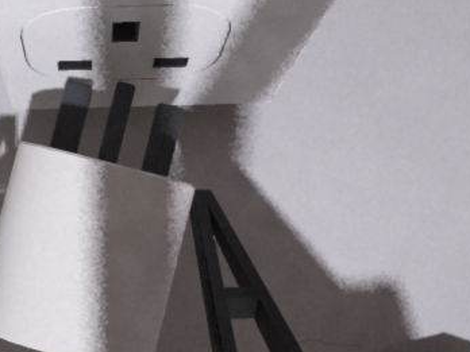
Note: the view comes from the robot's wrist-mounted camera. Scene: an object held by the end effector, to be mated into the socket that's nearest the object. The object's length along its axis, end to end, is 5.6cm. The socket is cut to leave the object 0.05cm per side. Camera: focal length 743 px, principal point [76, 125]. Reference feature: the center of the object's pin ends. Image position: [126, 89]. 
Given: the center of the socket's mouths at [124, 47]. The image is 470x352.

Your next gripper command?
Swing the object's tail end 17 deg right and 13 deg closer to the camera, pivoting on its tip. Shift the object 6.4 mm closer to the camera. Then guide it straight in.
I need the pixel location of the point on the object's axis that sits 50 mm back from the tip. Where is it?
[70, 309]
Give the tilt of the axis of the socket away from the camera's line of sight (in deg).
66 deg
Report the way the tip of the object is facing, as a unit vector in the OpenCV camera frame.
[0.25, -0.97, 0.06]
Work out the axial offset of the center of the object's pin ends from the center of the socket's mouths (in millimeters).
7.6 mm
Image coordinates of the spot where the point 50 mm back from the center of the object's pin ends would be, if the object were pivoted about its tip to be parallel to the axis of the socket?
[136, 320]
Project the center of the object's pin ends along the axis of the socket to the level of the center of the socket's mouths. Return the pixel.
[124, 58]
